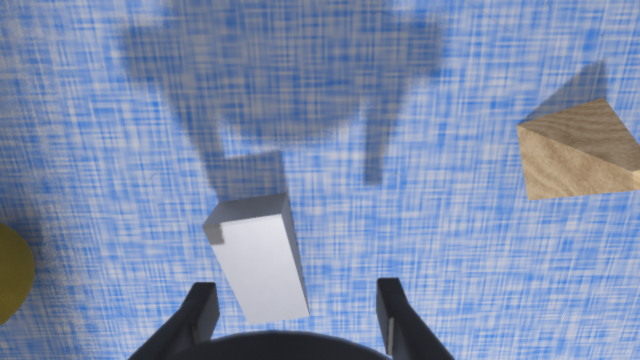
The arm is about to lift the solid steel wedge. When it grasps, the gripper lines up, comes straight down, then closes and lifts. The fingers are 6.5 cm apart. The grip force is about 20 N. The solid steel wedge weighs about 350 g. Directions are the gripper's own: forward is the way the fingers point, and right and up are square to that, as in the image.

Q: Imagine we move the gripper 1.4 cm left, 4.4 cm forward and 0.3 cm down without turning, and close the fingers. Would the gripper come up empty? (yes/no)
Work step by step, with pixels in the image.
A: Open fingertips: [214, 251] and [336, 249]
Their height above the table: 0.6 cm
Way in: clear.
The fingers overlap it by 1.6 cm from their tips.
Width at the pads: 3.7 cm
Once gripped, the pads press on it head-on.
Weight: about 350 g
Center of mass: [260, 253], 0.1 cm horizontally from the middle of where it's gripped
The pads can hold that.
Answer: no
